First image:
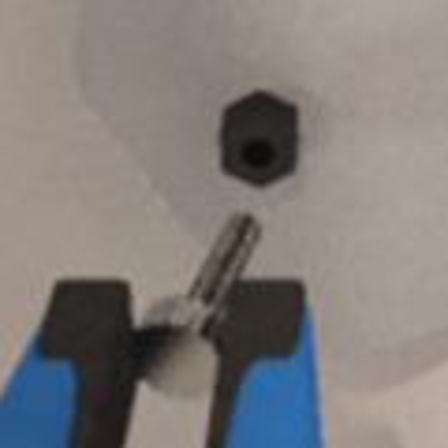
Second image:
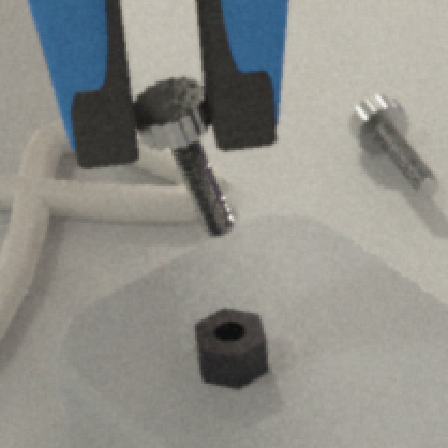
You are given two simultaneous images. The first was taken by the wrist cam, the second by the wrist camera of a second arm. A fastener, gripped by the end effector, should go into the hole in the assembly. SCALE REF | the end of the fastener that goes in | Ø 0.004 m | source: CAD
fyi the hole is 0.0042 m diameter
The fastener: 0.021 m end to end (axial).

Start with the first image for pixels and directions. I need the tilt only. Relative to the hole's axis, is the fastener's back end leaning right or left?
left

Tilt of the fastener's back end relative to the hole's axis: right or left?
left

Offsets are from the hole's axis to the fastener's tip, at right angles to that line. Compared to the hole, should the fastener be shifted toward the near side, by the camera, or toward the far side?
Toward the far side, 2.0 mm.

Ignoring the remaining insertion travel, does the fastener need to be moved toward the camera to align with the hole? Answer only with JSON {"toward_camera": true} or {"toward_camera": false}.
{"toward_camera": false}

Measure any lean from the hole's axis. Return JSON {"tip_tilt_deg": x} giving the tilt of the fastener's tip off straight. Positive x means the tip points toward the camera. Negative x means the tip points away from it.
{"tip_tilt_deg": 2.3}

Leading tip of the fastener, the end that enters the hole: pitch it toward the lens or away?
Away
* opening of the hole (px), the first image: [257, 153]
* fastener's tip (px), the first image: [246, 224]
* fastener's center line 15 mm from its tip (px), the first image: [197, 318]
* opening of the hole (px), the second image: [229, 331]
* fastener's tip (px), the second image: [220, 228]
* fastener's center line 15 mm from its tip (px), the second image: [183, 140]
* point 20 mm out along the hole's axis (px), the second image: [219, 213]
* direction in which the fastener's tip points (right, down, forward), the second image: [0.22, 0.69, 0.68]
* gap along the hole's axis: 15.9 mm
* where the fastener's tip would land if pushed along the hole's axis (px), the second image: [228, 321]
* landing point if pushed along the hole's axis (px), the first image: [258, 139]

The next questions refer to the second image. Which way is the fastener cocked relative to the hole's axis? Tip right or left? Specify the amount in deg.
13.5° right

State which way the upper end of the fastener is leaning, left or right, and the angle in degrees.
Left, 13.5 degrees
